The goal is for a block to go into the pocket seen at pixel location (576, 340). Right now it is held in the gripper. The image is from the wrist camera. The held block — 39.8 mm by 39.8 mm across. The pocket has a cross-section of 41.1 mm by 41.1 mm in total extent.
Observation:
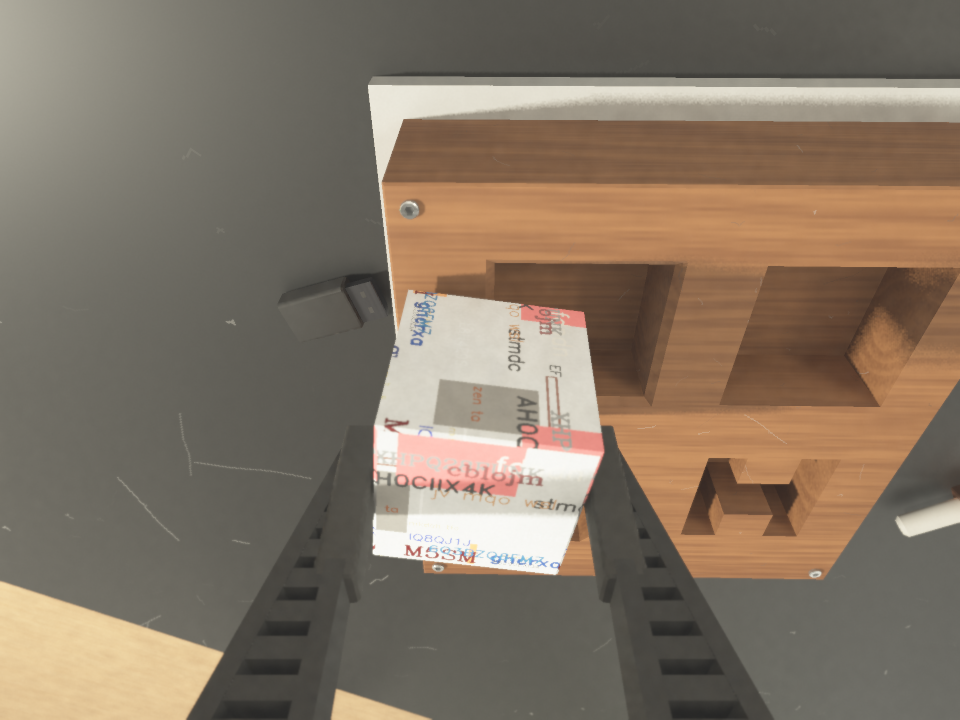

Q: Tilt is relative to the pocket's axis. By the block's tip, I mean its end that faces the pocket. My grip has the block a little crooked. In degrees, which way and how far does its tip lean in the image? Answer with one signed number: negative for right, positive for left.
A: -1.8°
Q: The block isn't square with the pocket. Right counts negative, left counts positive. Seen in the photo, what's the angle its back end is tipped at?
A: 1.8°
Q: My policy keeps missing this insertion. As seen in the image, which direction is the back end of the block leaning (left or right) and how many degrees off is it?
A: Left, 1.8 degrees
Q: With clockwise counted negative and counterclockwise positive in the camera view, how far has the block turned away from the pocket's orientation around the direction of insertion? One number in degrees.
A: -6.9°
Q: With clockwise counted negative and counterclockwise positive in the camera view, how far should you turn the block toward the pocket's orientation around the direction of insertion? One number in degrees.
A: +6.9°
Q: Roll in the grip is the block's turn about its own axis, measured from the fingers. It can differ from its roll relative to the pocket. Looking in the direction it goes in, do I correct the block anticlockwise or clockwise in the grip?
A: anticlockwise
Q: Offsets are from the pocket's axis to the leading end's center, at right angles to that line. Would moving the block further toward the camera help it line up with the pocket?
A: Yes
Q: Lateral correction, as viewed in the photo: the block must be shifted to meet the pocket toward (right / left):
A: Right
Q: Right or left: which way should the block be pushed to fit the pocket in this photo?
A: It should be pushed to the right.
